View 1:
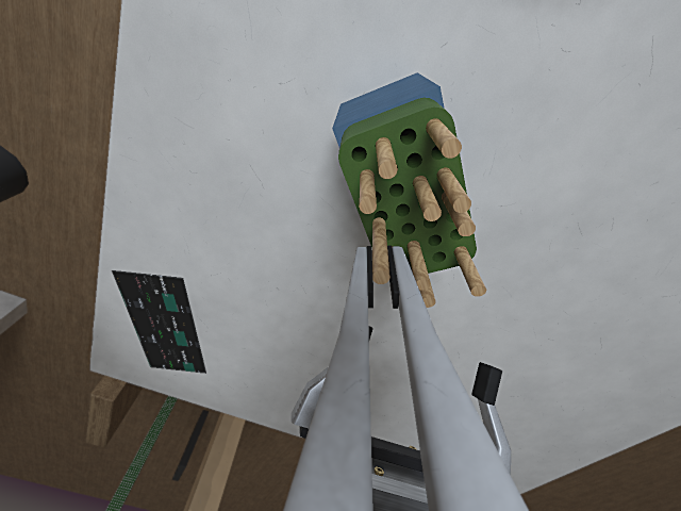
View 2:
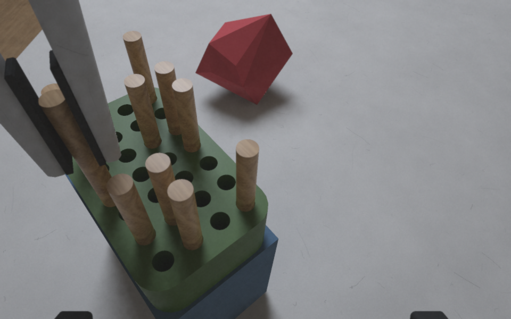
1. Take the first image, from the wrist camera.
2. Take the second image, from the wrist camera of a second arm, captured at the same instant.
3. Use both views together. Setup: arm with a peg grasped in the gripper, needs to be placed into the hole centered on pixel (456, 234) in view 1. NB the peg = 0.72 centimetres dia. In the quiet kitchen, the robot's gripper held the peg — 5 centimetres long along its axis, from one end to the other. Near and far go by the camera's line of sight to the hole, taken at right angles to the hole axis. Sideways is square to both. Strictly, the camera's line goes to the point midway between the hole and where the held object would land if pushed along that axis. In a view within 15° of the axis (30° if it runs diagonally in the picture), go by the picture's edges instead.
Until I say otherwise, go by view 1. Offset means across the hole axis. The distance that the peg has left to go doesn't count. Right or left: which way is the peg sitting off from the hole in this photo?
left
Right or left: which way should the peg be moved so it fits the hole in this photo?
right
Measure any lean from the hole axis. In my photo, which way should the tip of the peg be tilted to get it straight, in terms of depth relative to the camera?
Toward the camera
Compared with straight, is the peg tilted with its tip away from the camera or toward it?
It's tilted with its tip away from the camera.
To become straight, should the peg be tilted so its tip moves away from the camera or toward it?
It should be tilted so its tip moves toward the camera.
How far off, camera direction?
21.0 mm too close to the camera.
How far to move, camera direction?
21.0 mm away from the camera.
